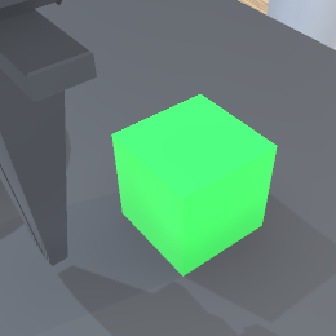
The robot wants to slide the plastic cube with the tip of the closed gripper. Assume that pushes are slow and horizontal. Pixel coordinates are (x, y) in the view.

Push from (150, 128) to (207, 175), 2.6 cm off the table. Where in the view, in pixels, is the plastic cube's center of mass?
(192, 183)

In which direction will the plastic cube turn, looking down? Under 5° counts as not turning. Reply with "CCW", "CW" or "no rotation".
CW
